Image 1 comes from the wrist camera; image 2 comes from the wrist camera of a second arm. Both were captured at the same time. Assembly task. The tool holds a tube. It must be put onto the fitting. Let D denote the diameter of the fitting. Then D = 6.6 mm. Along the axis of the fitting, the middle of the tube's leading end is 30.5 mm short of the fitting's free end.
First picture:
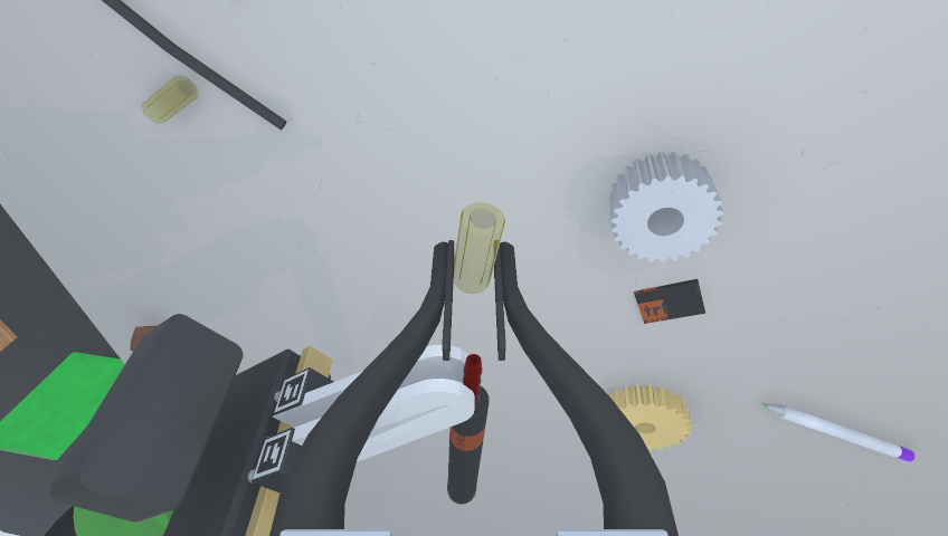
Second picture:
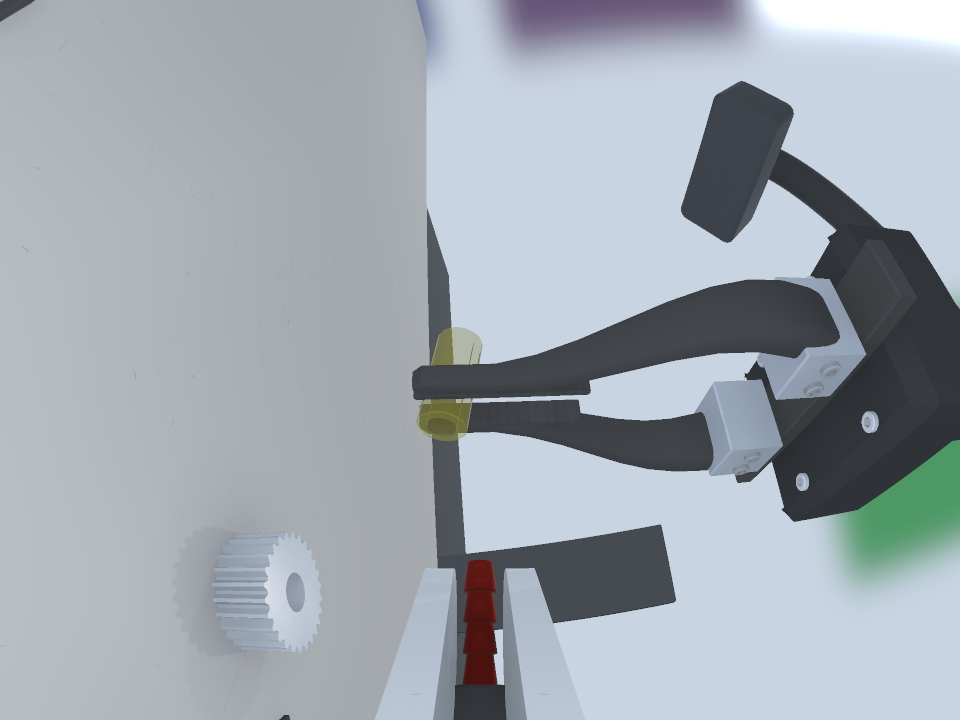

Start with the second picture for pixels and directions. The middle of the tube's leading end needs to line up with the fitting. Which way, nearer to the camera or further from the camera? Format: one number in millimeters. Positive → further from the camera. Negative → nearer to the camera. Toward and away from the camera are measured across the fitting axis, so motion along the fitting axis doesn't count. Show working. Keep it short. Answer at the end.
The second picture: leading end at (441, 427), fitting at (480, 563)
The first picture: leading end at (470, 278), fitting at (473, 360)
Let g be the gap along the axis, d the offset away from the second picture's camera, and s the offset to the right in the second picture
s ≈ -8.6 mm
In the second picture it looks 29.9 mm out along the axis: 0.96 g - 0.28 d - 0.01 s = 29.9
In the first picture it looks -3.1 mm across the axis (right is positive): 0.99 d + 0.12 s = -3.1
Solving: g = 30.4 mm, d = -2.1 mm
Answer: 2.1
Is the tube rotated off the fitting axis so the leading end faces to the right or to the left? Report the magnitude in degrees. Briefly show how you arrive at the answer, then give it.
Leading end at (441, 427)
20 mm back along its center line: (456, 361)
If it were straight, that would be at (444, 356)
The difference has a component of 11.1 px to the right
At about 4.08 px/mm, that's 11.1 / 4.08 = 2.7 mm
Its rear end leans asin(2.7 / 20) = 8° that way, so its leading end points to the left
Answer: Left, 8°
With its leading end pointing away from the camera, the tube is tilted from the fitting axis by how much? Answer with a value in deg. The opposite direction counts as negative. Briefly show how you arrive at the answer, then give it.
Leading end at (441, 427)
20 mm back along its center line: (456, 361)
If it were straight, that would be at (444, 356)
The difference has a component of 3.2 px further from the camera
At about 2.51 px/mm, that's 3.2 / 2.51 = 1.3 mm
Its rear end leans asin(1.3 / 20) = 4° that way, so its leading end points nearer to the camera
Answer: -4
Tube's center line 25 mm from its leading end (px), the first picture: (482, 221)
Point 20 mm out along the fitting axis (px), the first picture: (477, 322)
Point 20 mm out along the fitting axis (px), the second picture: (480, 474)
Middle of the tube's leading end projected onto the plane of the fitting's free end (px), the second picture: (436, 559)
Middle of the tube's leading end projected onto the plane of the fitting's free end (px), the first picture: (466, 339)
